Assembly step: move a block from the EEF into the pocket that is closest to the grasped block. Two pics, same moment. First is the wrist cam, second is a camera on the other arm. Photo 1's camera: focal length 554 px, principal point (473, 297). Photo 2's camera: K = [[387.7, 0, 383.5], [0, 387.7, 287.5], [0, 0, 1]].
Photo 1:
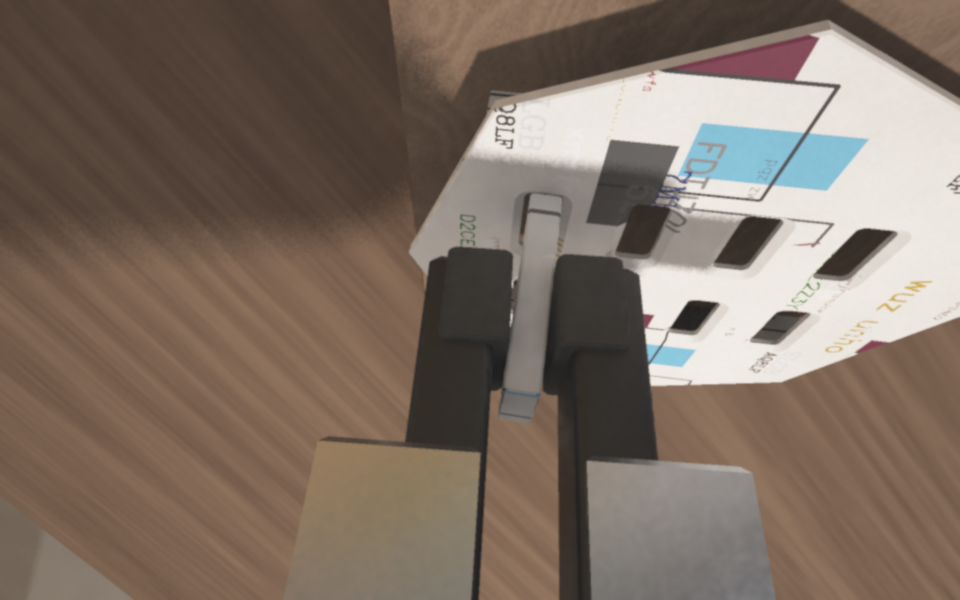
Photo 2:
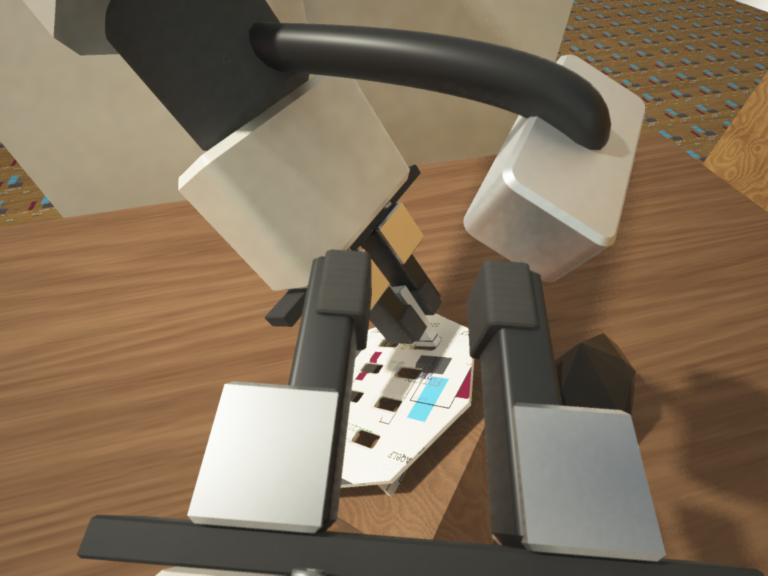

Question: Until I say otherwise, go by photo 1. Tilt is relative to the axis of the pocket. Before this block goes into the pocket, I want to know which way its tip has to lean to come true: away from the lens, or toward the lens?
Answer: Away from the lens
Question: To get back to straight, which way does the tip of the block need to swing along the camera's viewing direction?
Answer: Away from the camera
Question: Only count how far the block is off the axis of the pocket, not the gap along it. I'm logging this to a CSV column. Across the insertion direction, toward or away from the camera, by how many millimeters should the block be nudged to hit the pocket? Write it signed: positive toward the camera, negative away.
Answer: -3.3
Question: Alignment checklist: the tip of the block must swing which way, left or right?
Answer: left
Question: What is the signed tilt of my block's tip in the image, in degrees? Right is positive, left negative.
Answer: 2°
